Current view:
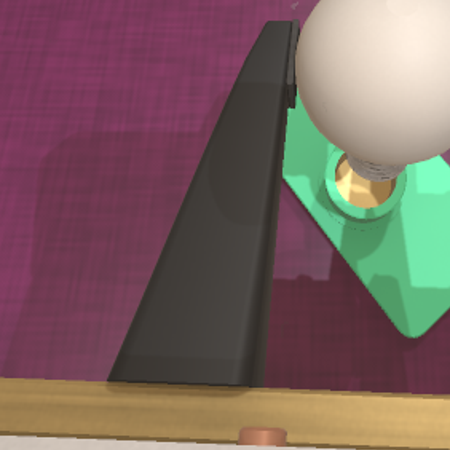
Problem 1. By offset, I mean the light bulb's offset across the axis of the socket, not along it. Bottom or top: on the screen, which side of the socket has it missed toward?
top

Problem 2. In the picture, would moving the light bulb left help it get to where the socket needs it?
Yes

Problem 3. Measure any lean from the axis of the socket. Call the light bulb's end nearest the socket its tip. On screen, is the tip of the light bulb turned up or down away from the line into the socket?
down

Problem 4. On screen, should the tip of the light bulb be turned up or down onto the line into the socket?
up

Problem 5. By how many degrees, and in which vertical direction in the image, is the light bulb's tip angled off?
14° down
